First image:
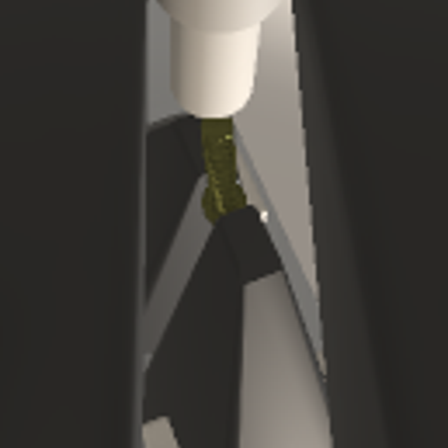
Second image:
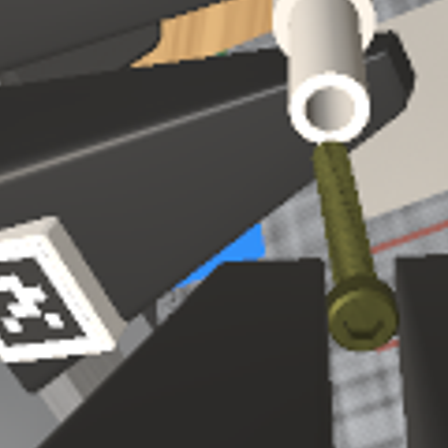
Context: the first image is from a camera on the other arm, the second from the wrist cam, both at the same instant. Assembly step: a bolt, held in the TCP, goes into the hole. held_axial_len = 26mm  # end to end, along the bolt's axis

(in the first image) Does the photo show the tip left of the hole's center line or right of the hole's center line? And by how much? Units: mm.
Right, 1 mm
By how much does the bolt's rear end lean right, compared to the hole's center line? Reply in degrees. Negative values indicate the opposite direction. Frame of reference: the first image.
3
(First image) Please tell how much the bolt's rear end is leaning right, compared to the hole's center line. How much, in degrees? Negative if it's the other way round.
3
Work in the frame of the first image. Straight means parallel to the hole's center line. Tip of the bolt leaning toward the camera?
Yes
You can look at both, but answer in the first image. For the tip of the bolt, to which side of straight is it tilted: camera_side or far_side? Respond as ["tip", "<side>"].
["tip", "camera_side"]
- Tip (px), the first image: (217, 125)
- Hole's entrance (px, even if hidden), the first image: (211, 80)
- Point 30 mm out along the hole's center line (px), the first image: (203, 211)
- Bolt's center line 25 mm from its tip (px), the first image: (224, 205)
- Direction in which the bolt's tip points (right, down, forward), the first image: [-0.06, -0.48, -0.87]
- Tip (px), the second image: (330, 155)
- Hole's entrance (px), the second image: (329, 109)
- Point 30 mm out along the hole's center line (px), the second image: (343, 318)
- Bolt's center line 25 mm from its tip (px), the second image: (362, 317)
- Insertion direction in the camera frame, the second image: [-0.01, -0.56, 0.83]
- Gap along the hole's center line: 9 mm
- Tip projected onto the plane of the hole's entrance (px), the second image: (327, 101)
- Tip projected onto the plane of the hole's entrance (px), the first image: (220, 79)
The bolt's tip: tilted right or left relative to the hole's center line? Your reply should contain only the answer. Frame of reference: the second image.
Left
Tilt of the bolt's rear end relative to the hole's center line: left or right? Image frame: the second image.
Right
